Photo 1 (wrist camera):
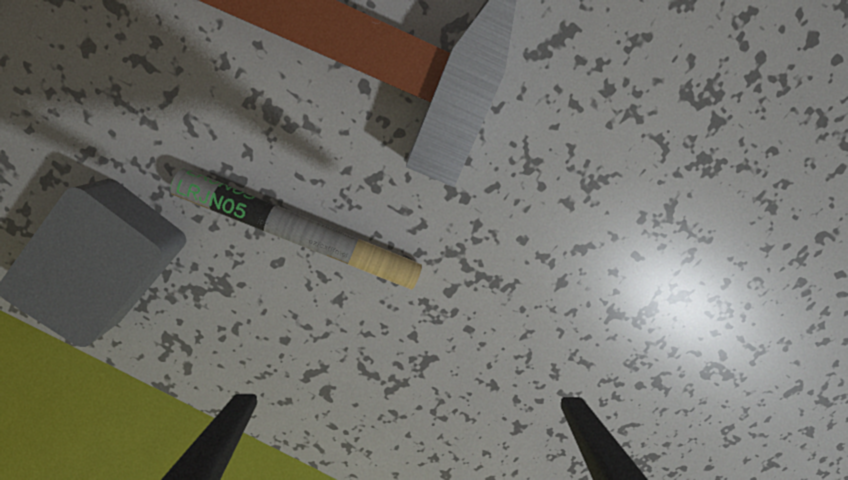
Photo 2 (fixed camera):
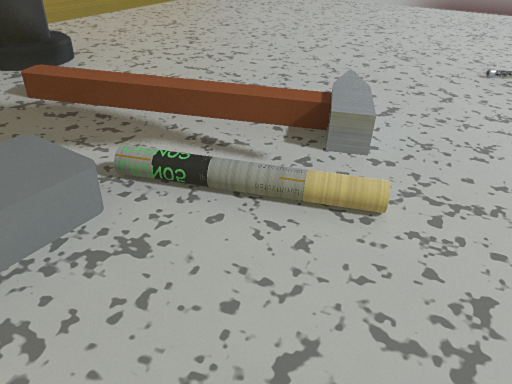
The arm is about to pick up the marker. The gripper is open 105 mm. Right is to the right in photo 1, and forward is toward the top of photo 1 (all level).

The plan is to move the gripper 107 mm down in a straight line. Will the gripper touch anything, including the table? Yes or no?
No
